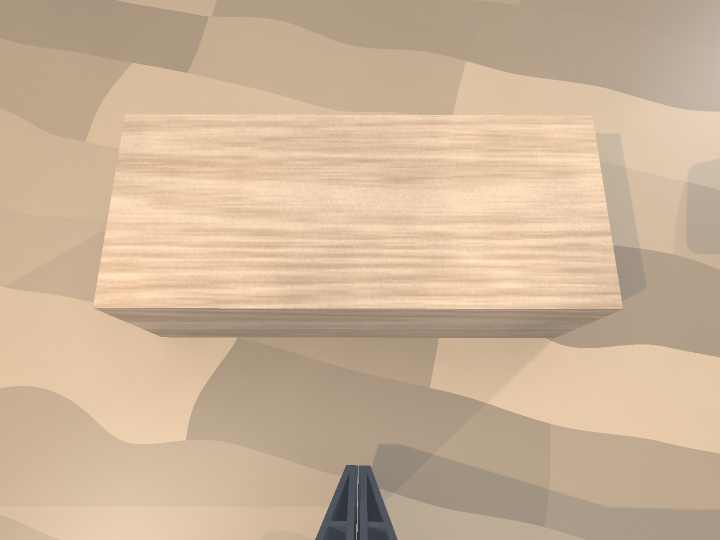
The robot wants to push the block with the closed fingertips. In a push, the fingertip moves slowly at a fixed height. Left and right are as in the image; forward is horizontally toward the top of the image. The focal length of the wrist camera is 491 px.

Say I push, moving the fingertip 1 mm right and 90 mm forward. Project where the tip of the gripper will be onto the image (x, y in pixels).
[360, 221]

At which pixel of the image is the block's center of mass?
[358, 235]

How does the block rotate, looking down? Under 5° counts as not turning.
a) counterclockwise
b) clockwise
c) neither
c
